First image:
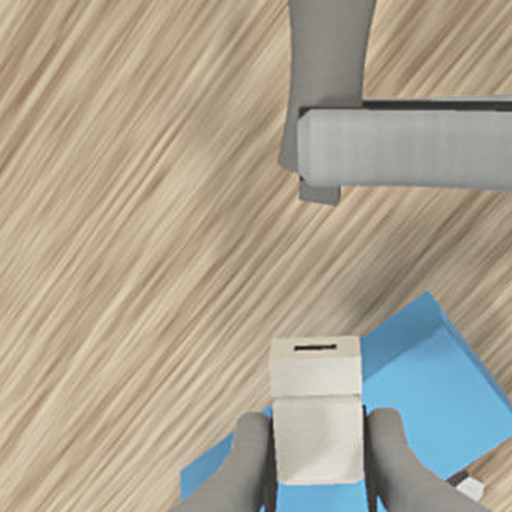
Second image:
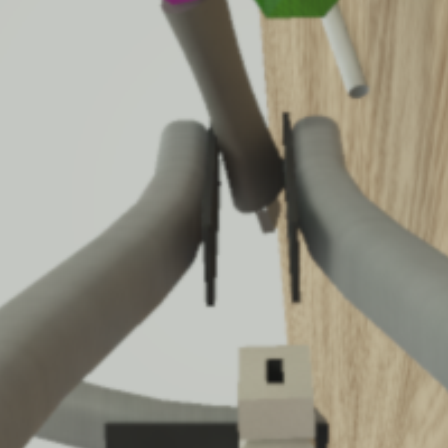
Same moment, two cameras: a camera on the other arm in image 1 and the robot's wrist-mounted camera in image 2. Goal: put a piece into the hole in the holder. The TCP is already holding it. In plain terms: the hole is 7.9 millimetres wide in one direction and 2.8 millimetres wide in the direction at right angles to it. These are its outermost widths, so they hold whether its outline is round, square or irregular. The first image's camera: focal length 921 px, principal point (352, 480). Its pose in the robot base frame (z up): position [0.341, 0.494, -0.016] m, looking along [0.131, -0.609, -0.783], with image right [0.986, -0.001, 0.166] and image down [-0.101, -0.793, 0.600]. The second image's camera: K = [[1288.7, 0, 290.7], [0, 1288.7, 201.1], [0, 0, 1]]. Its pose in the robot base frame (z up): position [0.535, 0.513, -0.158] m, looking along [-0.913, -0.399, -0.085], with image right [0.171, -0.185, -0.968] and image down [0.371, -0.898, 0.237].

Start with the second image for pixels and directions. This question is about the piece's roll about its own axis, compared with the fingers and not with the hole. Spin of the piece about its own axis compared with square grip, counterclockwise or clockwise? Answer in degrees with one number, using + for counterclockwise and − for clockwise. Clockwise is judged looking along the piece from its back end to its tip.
-10
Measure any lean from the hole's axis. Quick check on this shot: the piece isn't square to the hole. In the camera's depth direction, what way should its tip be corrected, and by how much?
Toward the camera, 6°
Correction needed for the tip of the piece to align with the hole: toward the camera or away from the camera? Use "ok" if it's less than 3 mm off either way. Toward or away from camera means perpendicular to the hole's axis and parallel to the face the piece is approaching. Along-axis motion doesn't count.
ok
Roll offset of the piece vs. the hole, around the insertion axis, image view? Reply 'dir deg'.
cw 11
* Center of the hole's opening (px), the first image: (315, 347)
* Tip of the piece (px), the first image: (319, 201)
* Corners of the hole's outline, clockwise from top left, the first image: (294, 345), (336, 344), (336, 349), (293, 350)
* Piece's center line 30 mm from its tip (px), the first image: (330, 15)
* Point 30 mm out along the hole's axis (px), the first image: (307, 180)
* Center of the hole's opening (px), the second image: (274, 371)
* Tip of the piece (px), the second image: (272, 221)
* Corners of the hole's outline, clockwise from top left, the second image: (265, 359), (283, 358), (284, 383), (266, 384)
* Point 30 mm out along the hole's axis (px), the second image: (269, 194)
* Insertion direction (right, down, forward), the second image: [0.02, 0.92, 0.38]
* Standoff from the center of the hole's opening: 2.64 cm
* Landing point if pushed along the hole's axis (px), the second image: (277, 377)
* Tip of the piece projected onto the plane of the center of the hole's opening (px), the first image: (325, 346)
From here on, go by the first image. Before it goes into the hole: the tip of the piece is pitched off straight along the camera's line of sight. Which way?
Away from the lens
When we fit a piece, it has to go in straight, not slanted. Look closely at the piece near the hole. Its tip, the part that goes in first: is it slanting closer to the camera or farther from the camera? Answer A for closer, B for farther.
B
